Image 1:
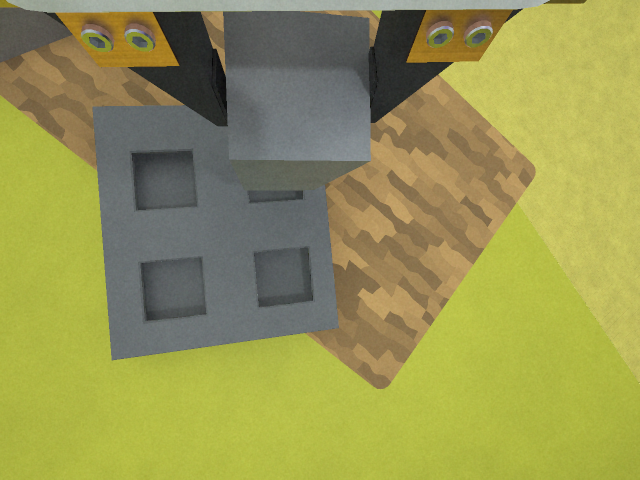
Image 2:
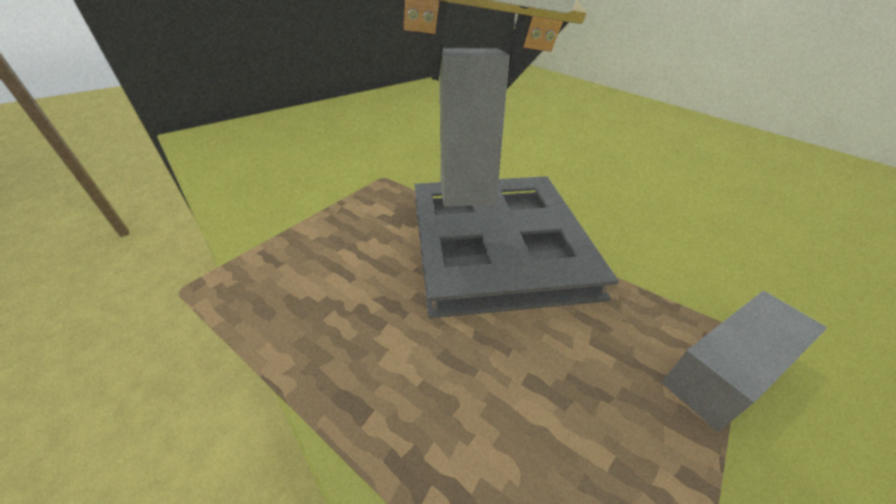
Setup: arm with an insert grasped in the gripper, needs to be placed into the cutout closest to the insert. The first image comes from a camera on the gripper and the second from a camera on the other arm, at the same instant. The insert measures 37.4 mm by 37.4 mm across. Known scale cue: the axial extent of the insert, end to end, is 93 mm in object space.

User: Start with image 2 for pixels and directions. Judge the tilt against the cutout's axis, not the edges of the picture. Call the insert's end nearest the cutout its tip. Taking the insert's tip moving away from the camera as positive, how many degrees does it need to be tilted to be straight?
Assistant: 6°

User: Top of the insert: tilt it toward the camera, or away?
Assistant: Toward

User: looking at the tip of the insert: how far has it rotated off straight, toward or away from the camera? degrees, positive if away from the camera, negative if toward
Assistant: -6°

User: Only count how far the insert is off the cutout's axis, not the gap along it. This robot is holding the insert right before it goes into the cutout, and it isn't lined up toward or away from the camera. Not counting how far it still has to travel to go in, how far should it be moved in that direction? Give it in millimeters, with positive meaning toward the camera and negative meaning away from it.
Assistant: +2.9 mm

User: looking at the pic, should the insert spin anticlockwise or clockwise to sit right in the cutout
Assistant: anticlockwise

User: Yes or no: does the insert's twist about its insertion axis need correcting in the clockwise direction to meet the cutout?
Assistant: No
